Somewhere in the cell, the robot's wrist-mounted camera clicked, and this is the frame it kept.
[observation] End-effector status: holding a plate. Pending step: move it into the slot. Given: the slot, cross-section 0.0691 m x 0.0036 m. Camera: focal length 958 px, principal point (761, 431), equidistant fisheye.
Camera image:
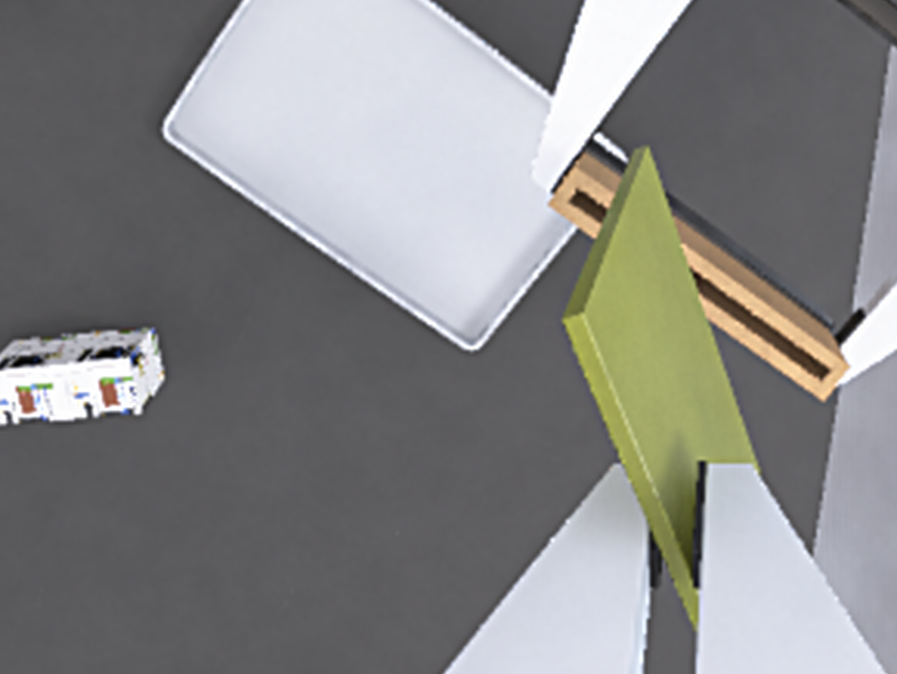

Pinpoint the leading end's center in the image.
(700, 319)
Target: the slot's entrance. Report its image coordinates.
(704, 287)
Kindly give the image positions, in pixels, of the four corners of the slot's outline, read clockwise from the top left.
(578, 187), (831, 370), (821, 382), (568, 201)
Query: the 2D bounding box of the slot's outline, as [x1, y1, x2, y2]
[568, 187, 831, 382]
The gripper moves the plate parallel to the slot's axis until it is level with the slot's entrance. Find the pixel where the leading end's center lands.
(693, 279)
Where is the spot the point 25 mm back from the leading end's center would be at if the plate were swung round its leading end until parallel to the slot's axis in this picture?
(709, 362)
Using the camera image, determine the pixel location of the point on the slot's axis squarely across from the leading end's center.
(713, 328)
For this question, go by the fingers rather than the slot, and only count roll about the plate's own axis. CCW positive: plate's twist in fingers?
+17°
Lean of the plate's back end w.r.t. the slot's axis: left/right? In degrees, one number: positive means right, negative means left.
-5
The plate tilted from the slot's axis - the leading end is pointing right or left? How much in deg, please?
right, 5 deg
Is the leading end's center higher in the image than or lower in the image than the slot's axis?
higher
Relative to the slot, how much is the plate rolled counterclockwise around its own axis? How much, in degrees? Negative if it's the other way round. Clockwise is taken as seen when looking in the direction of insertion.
-35
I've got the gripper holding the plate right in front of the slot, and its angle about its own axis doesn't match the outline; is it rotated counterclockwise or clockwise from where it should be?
It's rotated 35° clockwise from where it should be.
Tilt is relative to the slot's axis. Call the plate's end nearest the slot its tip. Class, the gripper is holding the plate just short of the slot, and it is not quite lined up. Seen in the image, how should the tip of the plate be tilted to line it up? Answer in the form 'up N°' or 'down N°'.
down 8°
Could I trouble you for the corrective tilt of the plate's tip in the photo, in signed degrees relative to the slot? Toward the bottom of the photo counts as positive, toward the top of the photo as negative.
+8°
